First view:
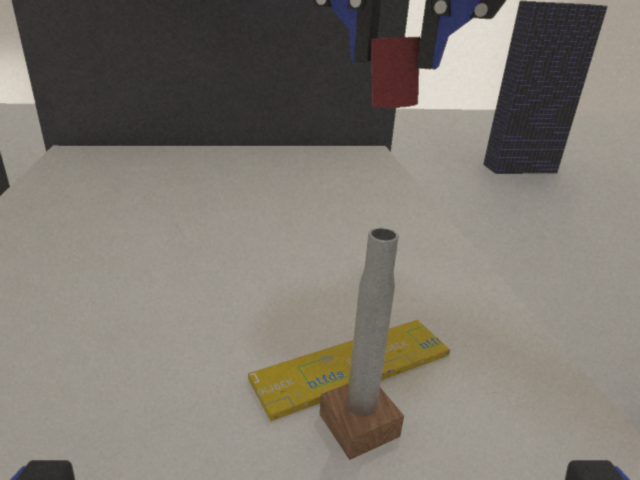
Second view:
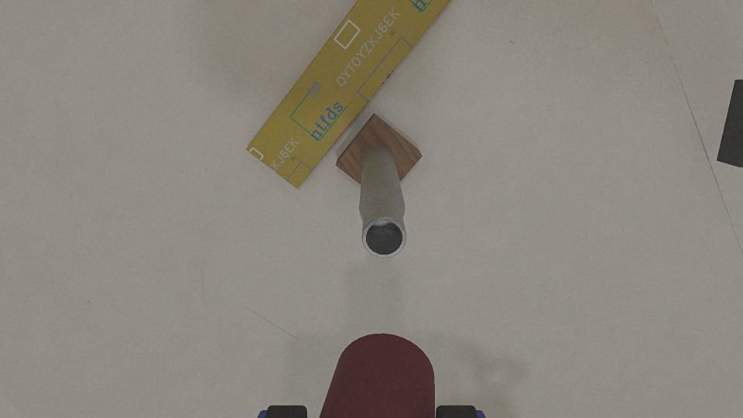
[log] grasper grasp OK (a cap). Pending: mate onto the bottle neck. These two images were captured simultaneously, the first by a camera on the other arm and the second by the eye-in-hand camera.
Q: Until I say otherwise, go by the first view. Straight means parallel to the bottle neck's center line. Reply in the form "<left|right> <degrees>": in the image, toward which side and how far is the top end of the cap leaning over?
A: left 7

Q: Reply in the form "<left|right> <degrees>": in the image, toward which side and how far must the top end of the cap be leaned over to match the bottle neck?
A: right 7

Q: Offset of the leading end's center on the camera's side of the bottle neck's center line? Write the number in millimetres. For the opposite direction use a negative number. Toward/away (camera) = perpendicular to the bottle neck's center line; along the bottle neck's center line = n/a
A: 2.4

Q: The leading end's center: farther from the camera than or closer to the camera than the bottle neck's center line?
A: closer

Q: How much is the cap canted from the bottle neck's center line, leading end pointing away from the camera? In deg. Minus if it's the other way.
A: -5

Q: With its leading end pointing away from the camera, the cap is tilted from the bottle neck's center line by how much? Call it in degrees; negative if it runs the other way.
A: -5

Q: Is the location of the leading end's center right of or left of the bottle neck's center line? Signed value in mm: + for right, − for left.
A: -2.2

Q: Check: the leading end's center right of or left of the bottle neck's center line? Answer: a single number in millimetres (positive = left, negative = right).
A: 2.2

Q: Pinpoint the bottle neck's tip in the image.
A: (383, 234)

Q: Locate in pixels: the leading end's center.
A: (395, 104)

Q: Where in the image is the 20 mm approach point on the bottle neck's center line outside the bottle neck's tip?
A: (388, 198)

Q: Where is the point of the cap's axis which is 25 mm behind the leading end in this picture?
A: (395, 43)

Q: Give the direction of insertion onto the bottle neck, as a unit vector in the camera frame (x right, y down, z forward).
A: [-0.05, 0.88, 0.48]

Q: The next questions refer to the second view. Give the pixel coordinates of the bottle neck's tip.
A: (384, 238)

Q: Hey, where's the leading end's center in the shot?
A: (385, 375)

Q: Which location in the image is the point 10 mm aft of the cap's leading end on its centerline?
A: (379, 411)

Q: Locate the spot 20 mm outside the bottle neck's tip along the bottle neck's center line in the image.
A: (386, 264)

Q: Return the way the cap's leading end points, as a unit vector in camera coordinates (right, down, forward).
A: [0.13, -0.27, 0.95]

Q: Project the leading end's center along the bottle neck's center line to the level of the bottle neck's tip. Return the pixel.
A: (379, 245)

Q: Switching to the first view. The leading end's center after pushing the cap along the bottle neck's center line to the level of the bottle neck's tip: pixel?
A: (378, 235)
